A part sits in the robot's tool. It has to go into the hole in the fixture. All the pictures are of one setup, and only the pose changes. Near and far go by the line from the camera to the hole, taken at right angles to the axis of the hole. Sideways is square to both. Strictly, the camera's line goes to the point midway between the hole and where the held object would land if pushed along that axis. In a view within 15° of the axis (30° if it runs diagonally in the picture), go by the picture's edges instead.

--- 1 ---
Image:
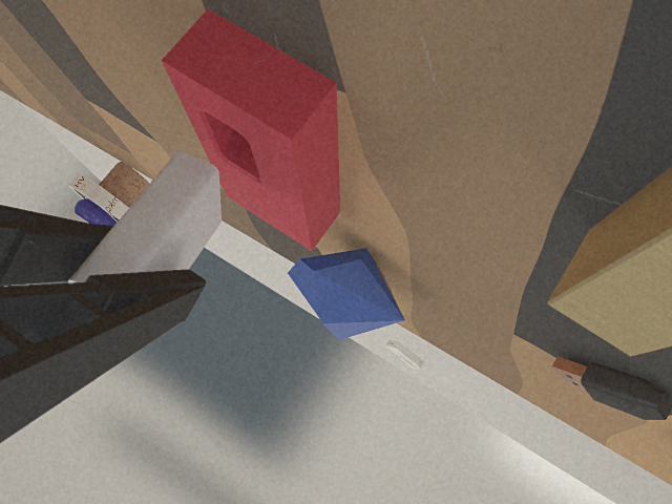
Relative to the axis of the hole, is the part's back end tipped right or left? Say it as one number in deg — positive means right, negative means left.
2
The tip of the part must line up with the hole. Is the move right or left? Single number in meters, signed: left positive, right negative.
0.000
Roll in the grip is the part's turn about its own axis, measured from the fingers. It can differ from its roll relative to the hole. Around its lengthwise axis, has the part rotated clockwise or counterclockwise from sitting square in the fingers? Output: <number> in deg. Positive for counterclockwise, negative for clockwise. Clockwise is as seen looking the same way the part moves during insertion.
1
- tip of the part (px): (199, 189)
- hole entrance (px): (232, 149)

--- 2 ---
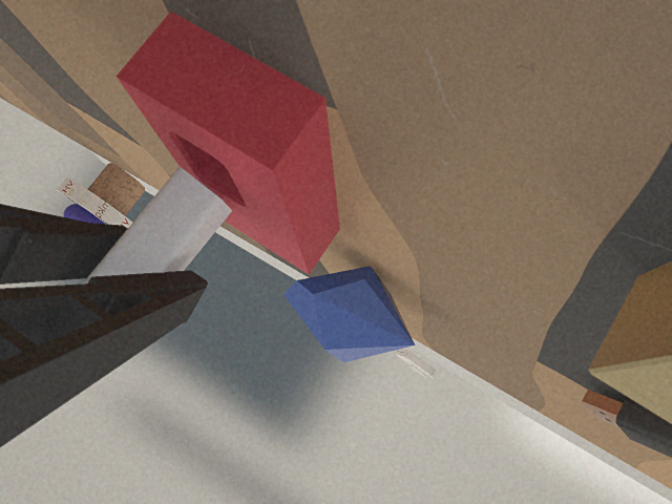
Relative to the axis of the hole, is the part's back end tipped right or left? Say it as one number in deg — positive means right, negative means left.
-2
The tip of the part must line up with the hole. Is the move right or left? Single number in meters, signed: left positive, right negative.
0.002
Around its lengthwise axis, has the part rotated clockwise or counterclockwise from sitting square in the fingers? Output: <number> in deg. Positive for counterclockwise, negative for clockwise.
-13
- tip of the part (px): (207, 190)
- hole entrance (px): (209, 171)

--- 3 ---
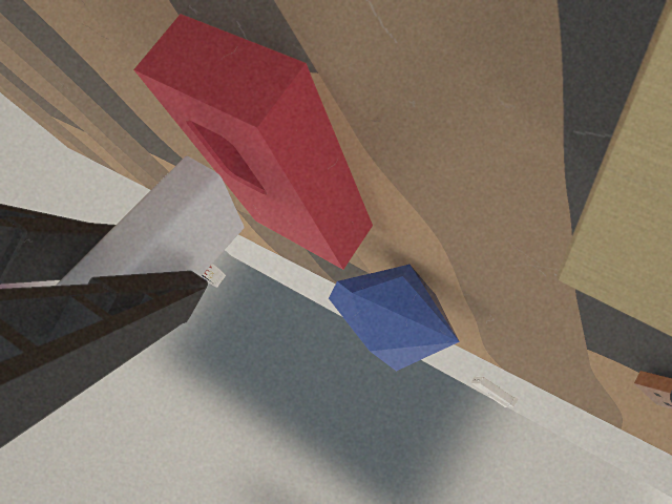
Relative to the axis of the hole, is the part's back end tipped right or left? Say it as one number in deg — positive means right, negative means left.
-6
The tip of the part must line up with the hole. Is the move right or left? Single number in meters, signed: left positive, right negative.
0.003
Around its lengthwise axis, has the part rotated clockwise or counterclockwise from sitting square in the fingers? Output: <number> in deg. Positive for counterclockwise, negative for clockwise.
11
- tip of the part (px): (216, 193)
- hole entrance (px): (228, 159)

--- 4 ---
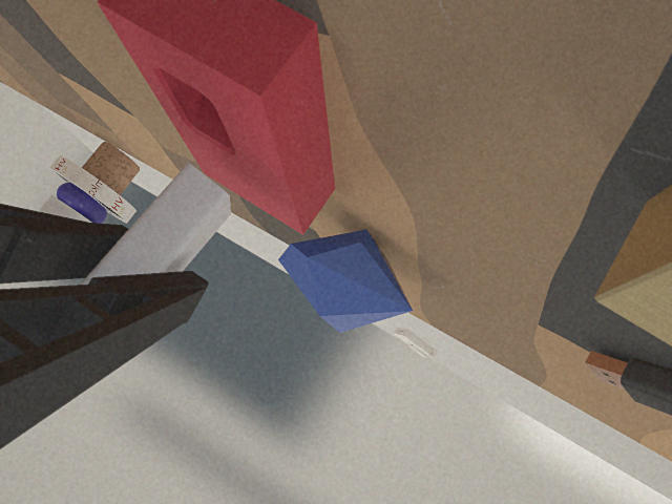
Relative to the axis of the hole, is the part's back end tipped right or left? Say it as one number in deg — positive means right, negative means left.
-4
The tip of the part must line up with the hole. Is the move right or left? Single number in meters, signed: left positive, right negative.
0.014
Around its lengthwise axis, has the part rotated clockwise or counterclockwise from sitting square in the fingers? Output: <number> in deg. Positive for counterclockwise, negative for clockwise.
-14
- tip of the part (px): (210, 190)
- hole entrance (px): (197, 115)

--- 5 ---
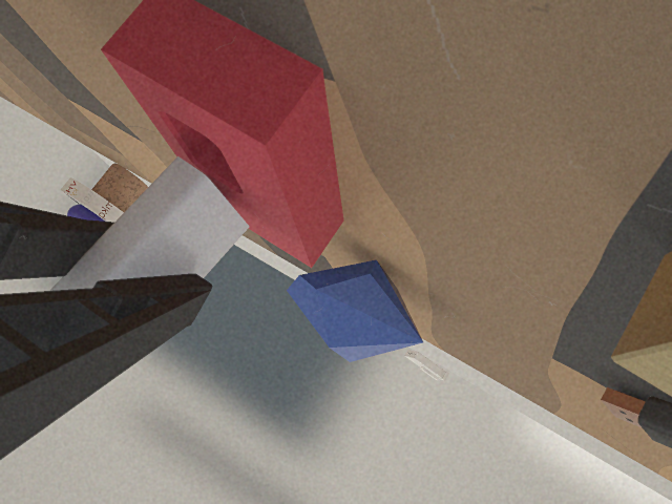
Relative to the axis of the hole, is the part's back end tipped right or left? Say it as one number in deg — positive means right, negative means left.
-6
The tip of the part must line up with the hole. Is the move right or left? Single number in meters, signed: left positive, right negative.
0.008
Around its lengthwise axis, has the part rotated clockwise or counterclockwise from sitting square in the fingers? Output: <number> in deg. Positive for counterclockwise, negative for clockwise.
20
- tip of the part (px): (215, 193)
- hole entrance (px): (203, 155)

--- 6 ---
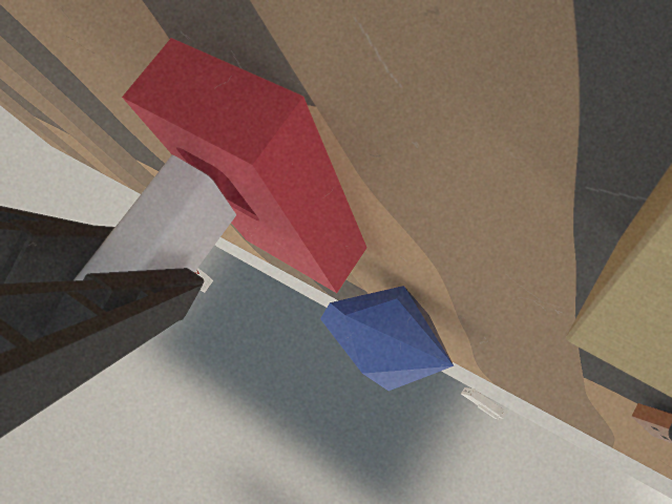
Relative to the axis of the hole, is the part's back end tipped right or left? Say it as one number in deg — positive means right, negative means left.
0
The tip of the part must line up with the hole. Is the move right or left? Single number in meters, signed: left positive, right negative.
-0.003
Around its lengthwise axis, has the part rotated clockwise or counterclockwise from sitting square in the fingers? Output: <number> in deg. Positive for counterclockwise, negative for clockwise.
4
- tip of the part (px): (206, 187)
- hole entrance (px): (220, 186)

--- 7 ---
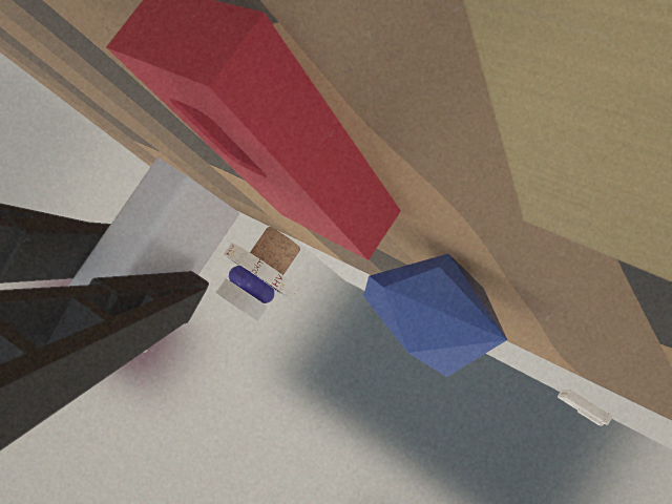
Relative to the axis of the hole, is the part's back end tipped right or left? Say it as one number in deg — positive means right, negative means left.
2
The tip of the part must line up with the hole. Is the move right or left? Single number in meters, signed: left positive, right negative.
0.003
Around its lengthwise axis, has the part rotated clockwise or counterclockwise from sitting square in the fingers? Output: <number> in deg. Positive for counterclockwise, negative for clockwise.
14
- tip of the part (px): (201, 186)
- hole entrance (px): (220, 139)

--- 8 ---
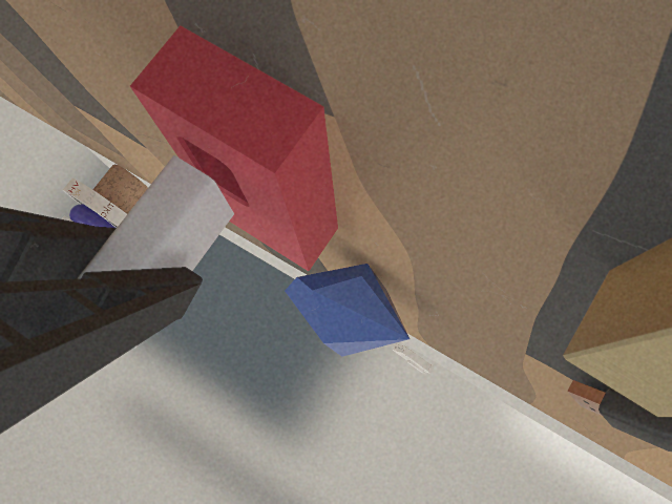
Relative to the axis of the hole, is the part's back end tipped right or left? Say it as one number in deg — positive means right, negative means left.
0
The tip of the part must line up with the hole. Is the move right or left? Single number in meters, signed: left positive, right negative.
0.000
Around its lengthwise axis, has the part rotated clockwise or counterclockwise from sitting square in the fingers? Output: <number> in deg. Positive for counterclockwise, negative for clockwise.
0
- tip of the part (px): (205, 186)
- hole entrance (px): (215, 174)
